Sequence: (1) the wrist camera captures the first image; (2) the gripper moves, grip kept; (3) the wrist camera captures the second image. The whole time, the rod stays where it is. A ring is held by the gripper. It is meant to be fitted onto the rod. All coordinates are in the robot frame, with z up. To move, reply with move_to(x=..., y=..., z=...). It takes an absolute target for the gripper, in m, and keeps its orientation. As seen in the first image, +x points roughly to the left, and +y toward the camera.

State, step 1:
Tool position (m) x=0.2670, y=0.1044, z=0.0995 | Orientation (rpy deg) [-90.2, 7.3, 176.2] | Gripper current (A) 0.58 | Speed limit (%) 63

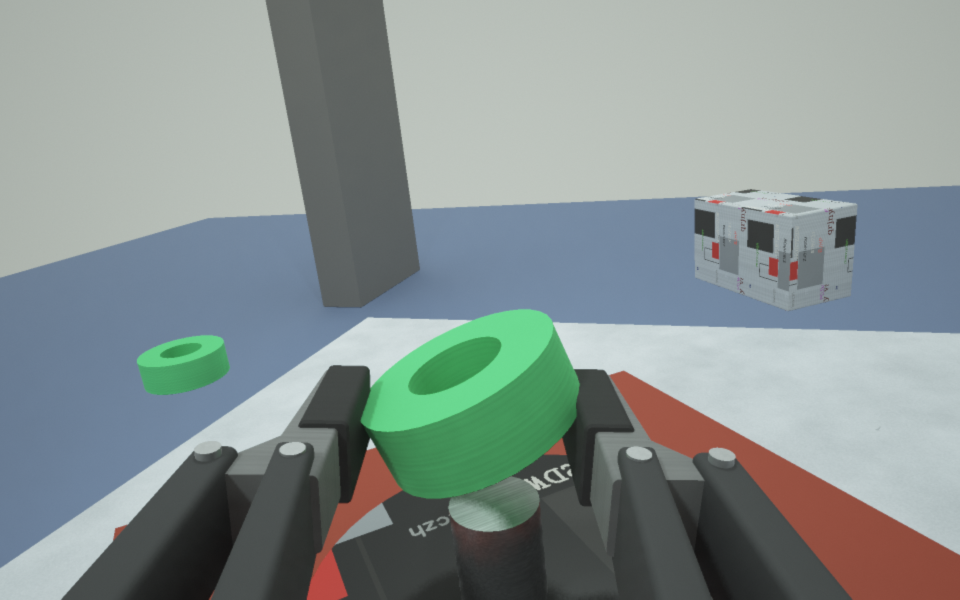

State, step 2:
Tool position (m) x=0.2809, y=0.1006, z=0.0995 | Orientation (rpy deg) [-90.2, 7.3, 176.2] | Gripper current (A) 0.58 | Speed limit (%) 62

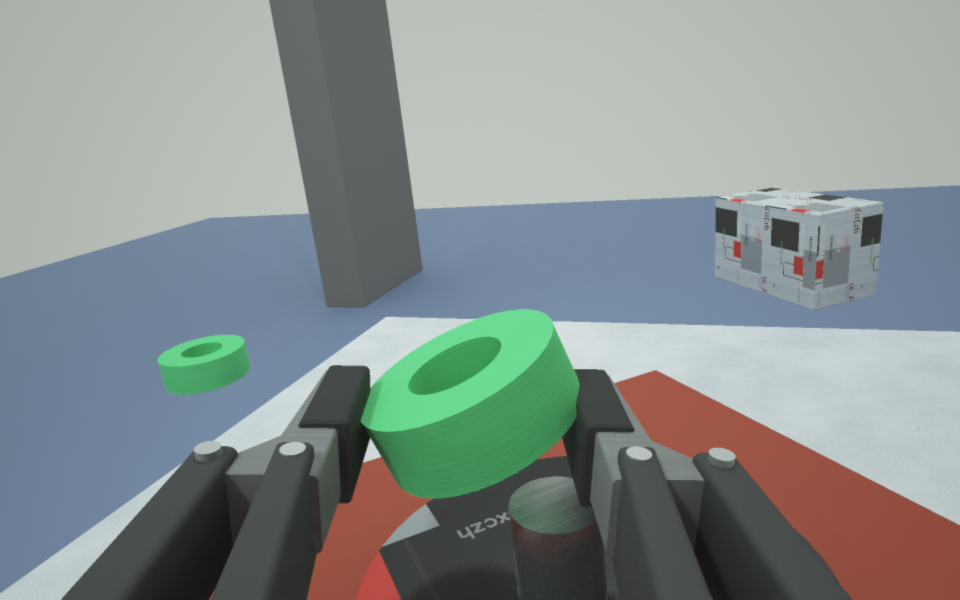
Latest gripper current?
0.58 A
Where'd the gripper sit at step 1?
x=0.2670, y=0.1044, z=0.0995
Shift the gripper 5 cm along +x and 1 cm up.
move_to(x=0.3309, y=0.1006, z=0.1095)
